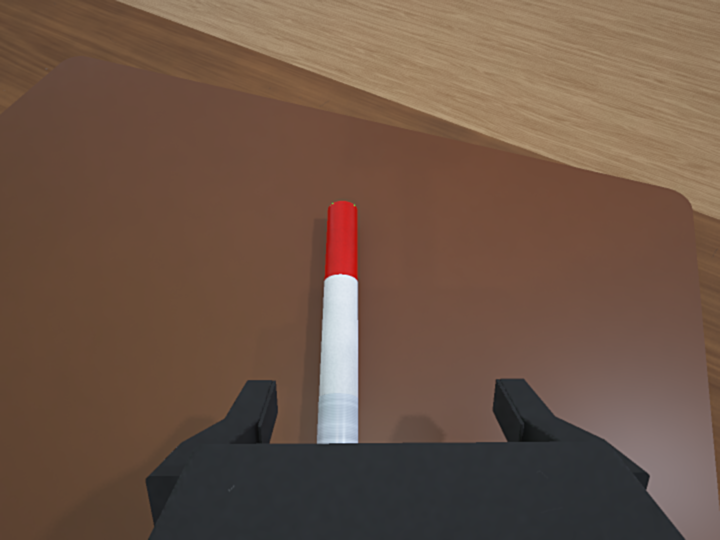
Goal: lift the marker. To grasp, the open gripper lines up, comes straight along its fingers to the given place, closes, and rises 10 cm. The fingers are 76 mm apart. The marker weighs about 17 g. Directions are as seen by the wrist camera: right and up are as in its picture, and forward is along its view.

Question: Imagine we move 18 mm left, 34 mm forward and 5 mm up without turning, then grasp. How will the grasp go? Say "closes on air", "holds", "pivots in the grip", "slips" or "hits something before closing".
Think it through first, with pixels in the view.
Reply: Open fingertips: (250, 361) and (428, 360)
Their height above the table: 10 mm
Way in: clear.
The fingers overlap it by 17 mm from their tips.
Width at the pads: 15 mm
Once gripped, the pads press on it head-on.
Weight: about 17 g
Center of mass: (339, 332)
The pads can hold that.
Answer: holds
